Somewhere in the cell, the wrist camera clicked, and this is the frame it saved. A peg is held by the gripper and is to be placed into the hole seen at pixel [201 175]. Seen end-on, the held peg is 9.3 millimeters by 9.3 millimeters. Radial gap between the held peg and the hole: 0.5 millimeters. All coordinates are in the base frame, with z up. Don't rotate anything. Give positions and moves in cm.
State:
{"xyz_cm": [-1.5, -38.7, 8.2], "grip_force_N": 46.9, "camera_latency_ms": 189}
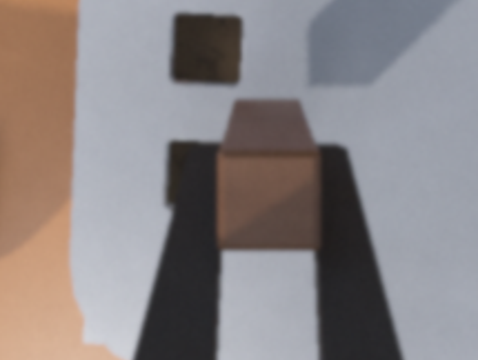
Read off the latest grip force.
46.9 N
